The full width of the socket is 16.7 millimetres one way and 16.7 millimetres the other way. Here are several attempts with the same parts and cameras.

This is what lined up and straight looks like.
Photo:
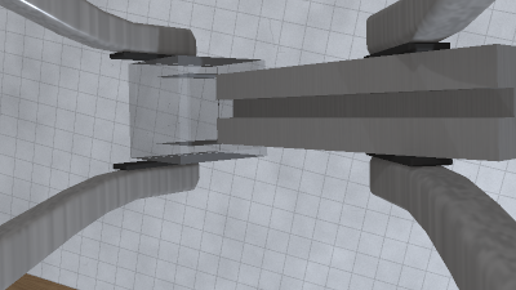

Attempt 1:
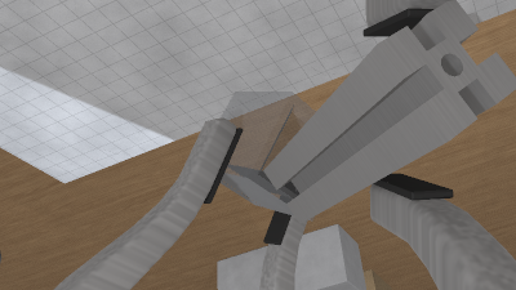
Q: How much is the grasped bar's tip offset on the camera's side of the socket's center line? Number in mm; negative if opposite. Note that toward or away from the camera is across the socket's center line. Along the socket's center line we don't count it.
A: 3.9

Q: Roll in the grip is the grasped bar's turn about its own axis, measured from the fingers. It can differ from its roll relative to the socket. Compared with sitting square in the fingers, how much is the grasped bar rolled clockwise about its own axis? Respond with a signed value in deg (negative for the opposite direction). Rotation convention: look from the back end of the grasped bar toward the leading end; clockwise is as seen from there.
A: -29
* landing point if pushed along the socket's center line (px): [287, 176]

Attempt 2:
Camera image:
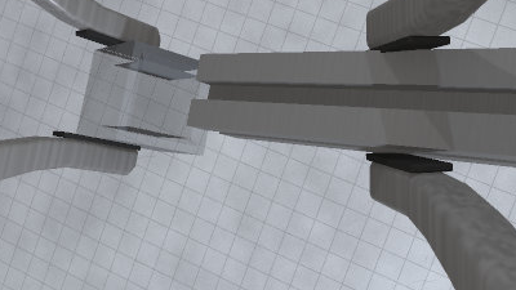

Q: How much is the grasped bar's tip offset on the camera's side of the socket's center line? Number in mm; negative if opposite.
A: 2.1

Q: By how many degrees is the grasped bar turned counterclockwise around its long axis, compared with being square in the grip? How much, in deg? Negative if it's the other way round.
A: -13
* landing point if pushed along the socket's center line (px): [163, 100]
